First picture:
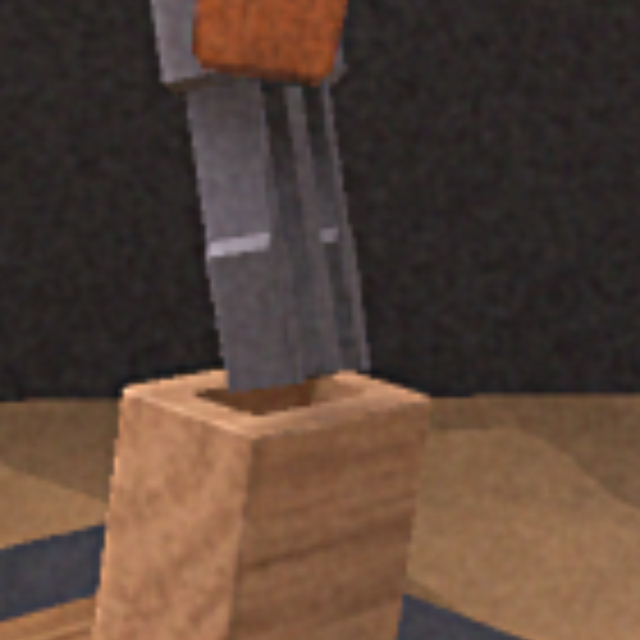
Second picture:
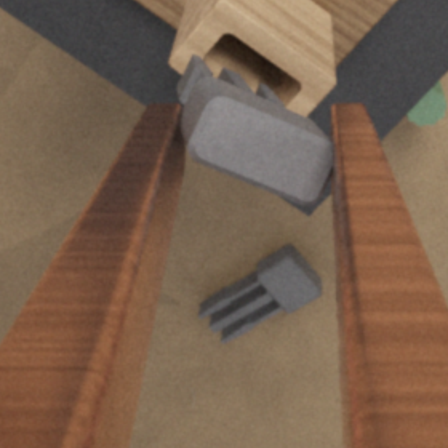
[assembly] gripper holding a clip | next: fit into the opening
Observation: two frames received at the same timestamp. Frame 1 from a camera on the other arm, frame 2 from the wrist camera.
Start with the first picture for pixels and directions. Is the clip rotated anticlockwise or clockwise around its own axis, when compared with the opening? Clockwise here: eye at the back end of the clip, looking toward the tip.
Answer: Anticlockwise
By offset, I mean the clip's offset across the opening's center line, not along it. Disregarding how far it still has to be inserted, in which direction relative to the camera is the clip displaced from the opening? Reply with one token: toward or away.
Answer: toward
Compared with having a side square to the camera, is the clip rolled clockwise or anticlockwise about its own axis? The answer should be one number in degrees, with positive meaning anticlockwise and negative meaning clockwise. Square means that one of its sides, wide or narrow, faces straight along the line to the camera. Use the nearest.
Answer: -27
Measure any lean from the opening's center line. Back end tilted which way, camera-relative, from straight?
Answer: Away from the camera.
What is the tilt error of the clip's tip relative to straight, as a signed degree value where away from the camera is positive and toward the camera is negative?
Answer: -13°
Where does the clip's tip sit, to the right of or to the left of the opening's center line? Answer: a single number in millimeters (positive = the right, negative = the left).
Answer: 1.7
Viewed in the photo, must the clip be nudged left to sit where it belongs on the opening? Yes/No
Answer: Yes
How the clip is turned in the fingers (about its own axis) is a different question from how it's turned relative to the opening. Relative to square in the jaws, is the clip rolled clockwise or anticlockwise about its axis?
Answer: Clockwise
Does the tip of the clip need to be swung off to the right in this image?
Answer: No.
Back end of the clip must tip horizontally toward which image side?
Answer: Right
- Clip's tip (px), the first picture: (301, 380)
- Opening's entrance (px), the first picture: (282, 392)
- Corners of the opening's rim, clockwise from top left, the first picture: (185, 393), (306, 370), (374, 392), (254, 417)
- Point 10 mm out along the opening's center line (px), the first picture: (295, 296)
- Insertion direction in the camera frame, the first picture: [-0.13, 0.97, 0.23]
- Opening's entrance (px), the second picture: (252, 73)
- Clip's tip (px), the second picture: (222, 87)
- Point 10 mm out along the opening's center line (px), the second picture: (250, 98)
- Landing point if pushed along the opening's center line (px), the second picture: (223, 80)
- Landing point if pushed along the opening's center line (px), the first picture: (296, 409)
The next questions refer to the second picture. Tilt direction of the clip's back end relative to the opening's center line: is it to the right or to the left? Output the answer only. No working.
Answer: Right
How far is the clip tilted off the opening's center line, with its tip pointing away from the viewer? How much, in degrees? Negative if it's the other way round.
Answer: 18
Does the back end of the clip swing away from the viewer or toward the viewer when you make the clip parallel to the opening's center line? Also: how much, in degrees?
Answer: Away, 18 degrees
